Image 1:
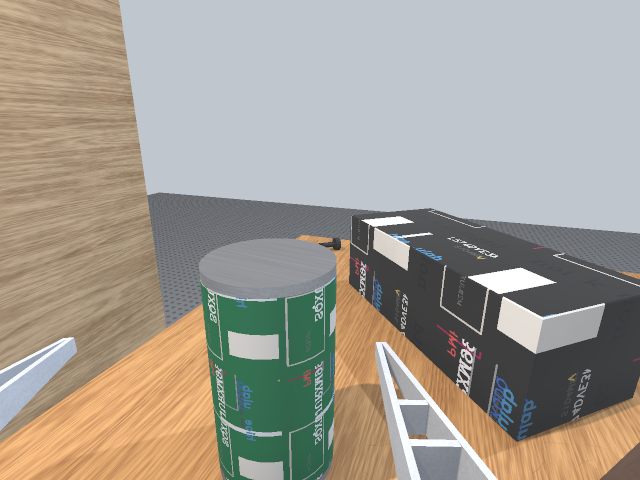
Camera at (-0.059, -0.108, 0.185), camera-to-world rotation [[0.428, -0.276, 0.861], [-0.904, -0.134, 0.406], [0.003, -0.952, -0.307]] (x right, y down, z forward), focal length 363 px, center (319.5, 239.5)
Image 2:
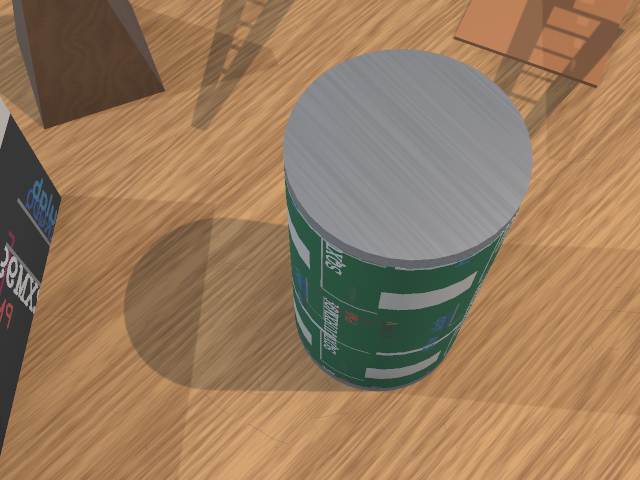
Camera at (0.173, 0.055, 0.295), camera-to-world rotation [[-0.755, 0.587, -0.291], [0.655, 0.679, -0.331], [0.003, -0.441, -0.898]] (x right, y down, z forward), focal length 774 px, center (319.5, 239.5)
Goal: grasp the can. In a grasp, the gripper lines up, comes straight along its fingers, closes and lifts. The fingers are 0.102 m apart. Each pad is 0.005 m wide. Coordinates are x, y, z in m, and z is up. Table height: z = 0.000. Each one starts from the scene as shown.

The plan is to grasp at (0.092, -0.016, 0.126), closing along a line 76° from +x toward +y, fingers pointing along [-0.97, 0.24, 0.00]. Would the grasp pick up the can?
No.

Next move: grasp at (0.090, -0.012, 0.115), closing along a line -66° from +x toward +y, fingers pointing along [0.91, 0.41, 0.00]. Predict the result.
It's held firmly, and lifts cleanly.
